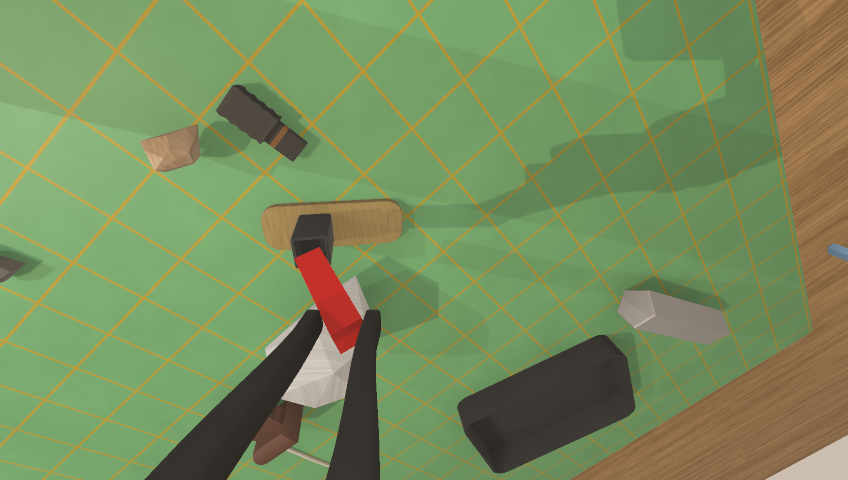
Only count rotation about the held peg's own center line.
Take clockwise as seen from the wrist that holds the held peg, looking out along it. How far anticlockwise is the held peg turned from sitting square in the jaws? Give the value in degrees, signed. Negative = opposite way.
10
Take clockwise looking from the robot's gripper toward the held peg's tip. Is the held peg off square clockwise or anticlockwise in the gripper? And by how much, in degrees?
10 deg anticlockwise
